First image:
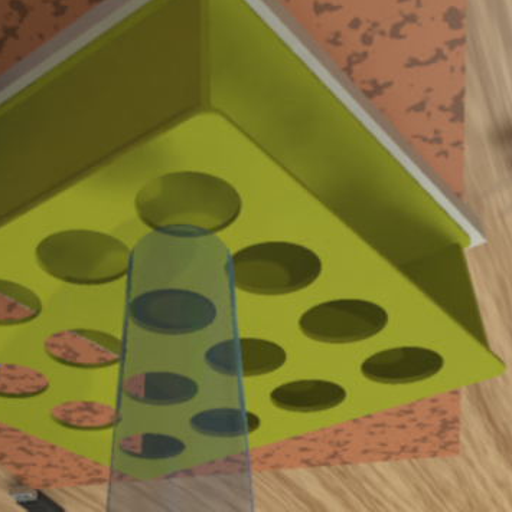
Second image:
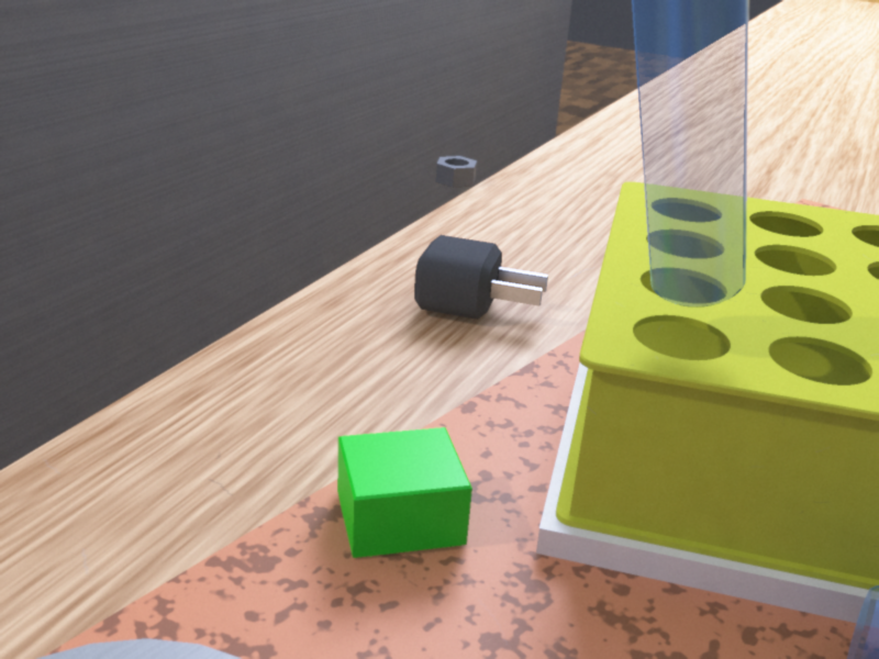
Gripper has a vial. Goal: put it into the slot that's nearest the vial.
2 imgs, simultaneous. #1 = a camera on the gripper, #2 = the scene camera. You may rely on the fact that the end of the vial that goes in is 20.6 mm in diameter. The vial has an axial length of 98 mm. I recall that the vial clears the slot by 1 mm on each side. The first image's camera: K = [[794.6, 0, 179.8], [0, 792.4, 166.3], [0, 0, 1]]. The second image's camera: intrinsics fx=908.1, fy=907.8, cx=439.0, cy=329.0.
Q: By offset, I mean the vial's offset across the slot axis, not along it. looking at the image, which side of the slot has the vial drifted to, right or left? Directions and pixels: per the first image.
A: left
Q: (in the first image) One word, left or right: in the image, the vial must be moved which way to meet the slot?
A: right
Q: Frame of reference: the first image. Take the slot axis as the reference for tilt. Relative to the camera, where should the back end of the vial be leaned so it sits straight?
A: Away from the camera
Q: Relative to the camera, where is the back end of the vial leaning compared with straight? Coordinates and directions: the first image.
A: Toward the camera
